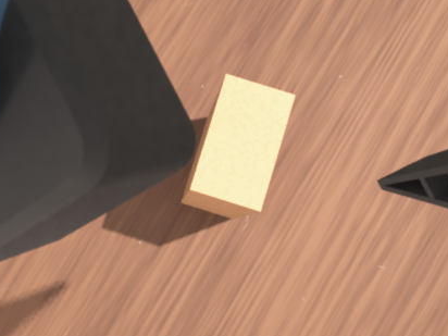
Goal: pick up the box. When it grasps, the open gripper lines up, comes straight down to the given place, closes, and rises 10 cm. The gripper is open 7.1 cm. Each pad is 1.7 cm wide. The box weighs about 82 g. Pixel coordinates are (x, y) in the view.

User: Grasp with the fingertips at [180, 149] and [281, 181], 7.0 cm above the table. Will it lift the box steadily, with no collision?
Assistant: Yes
